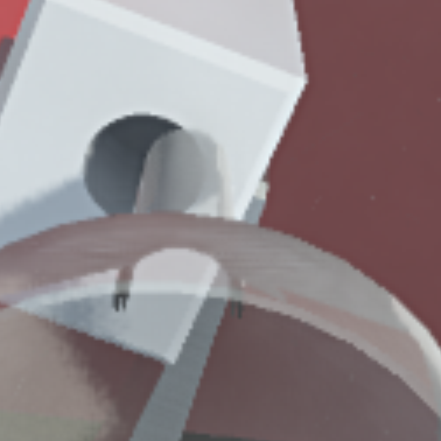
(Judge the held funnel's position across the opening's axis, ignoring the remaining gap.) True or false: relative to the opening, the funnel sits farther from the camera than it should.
False
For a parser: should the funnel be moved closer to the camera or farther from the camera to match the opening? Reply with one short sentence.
It should be moved farther from the camera.
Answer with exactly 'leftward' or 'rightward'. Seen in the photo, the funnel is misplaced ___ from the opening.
rightward
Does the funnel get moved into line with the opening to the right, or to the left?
left
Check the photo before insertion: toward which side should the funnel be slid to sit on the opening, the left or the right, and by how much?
The left, 5.4 mm
